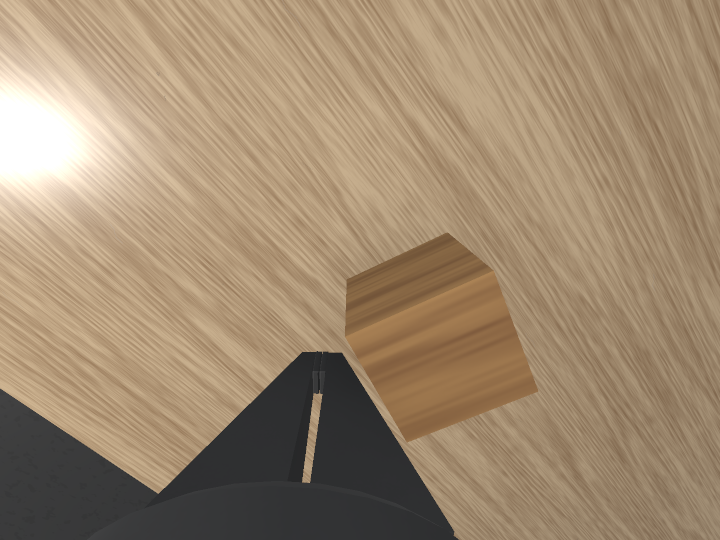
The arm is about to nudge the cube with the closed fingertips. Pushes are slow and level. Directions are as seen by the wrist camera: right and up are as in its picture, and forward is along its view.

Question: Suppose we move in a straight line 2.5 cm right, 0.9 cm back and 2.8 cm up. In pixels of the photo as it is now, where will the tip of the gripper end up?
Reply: (382, 296)

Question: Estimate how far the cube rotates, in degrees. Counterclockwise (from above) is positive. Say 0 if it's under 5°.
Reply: -28
